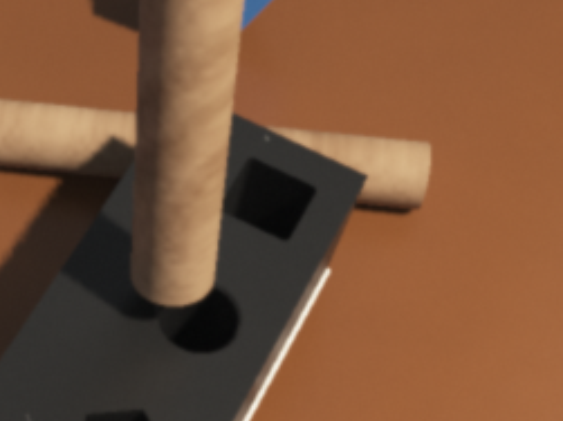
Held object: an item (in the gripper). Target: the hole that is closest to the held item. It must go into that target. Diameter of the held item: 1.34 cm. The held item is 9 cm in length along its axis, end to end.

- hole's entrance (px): [198, 315]
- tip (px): [172, 275]
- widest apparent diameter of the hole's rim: 82 px
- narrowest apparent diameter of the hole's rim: 69 px
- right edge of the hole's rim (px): [238, 326]
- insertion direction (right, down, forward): [-0.09, 0.43, 0.90]
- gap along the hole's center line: 6.8 mm
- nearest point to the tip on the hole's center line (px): [205, 293]
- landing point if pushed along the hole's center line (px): [166, 298]
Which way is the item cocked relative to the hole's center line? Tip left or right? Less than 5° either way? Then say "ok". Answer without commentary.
right
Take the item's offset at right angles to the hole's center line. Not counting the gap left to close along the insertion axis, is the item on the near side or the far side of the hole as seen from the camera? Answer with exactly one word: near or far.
far
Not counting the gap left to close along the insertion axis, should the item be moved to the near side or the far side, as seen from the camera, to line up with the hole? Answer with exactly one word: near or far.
near
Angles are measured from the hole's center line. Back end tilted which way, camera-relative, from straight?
Away from the camera.
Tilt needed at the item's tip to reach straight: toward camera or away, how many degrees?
Away, 10°
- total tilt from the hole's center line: 12°
